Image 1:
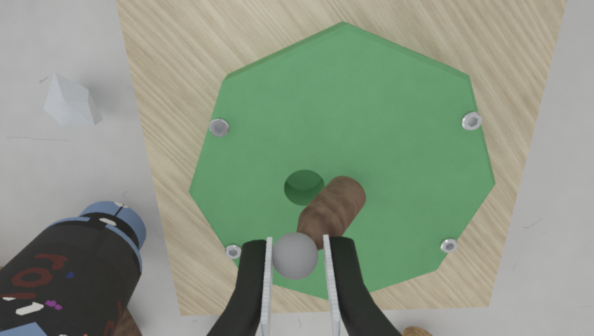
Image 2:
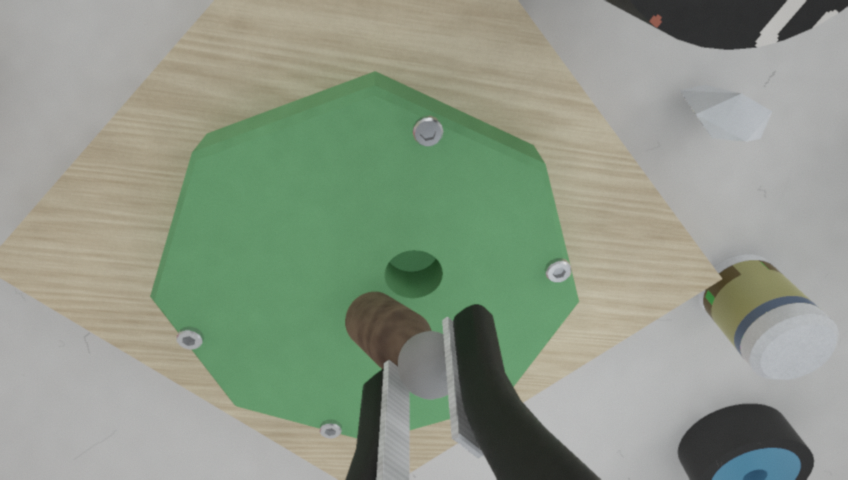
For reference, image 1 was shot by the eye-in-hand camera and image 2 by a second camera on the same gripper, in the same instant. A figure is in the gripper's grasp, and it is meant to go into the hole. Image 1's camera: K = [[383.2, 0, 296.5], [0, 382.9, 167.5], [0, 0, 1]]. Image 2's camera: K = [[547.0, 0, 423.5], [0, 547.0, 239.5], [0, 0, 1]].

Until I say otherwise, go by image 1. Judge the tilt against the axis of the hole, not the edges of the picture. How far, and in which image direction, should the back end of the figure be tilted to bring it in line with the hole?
31° to the right
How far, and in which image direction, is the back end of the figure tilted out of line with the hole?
31° to the left
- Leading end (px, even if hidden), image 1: (346, 193)
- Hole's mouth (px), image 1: (304, 188)
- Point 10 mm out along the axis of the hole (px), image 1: (305, 201)
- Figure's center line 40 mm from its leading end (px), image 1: (289, 261)
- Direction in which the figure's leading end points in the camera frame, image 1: [0.49, -0.42, 0.76]
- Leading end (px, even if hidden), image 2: (371, 318)
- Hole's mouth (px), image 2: (413, 274)
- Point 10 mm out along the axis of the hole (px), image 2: (415, 298)
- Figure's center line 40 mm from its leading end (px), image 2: (436, 369)
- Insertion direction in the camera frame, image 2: [-0.06, -0.52, 0.85]
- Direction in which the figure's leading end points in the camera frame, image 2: [-0.40, -0.11, 0.91]
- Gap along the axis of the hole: 4.9 mm
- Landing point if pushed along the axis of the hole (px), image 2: (372, 306)
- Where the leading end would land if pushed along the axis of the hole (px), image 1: (345, 186)
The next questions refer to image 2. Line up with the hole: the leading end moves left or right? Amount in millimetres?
Right, 11.0 mm
